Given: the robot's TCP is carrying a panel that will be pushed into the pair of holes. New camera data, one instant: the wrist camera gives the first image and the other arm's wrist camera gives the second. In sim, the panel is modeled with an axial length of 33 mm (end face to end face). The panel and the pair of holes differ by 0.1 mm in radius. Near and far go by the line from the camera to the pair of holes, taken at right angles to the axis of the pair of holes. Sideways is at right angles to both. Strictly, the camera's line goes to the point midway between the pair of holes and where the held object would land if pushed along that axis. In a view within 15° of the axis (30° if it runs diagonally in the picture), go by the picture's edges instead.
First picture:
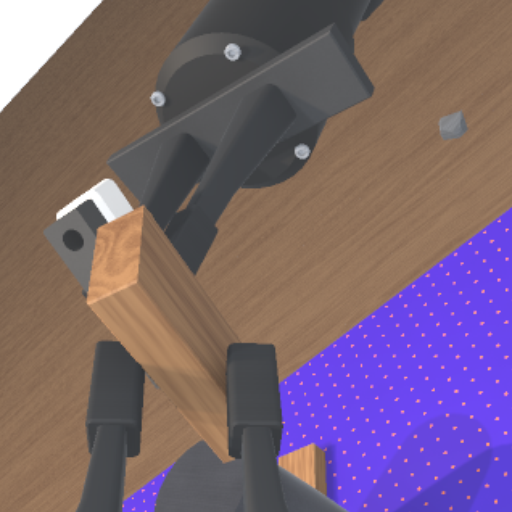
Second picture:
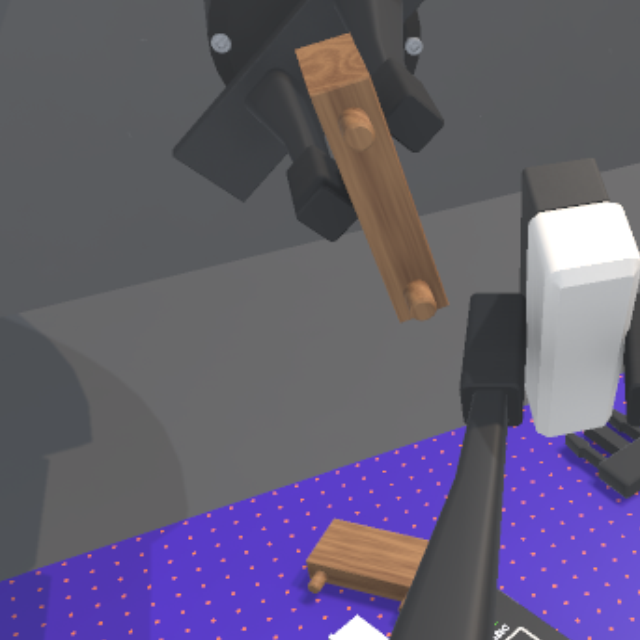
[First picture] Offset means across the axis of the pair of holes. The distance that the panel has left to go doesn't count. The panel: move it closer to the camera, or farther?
Farther

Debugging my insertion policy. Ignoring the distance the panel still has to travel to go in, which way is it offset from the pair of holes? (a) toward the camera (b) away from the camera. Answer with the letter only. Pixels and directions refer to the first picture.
a

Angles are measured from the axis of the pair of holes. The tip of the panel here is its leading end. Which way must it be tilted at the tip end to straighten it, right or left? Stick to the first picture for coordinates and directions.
right

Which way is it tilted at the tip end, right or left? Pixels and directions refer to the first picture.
left

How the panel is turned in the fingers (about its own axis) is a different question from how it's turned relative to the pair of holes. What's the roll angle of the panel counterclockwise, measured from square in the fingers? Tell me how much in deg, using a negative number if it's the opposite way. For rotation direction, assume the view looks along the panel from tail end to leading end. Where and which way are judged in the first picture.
31

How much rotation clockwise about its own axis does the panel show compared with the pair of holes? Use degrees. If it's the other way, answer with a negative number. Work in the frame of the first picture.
8

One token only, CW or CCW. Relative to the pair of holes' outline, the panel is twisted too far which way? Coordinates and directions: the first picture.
CW

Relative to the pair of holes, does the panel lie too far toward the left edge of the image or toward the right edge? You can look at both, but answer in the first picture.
It lies too far toward the right edge.

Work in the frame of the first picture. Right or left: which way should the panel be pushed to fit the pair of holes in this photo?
It should be pushed to the left.

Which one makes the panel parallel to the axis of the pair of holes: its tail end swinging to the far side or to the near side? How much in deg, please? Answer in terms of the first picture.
2° to the near side

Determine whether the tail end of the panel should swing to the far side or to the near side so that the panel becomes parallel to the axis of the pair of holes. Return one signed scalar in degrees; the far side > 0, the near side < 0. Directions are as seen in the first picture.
-2
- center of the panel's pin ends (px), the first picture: (187, 281)
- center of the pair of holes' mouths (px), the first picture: (118, 303)
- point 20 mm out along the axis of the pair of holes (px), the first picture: (88, 337)
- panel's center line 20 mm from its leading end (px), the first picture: (186, 339)
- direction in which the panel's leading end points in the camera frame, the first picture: [-0.01, -0.71, 0.71]
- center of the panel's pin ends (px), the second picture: (394, 230)
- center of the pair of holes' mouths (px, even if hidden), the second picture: (552, 258)
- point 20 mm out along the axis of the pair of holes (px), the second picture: (528, 178)
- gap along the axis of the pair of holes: 13.5 mm
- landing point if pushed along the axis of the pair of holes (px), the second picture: (405, 287)
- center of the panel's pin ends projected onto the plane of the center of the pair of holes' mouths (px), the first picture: (203, 260)
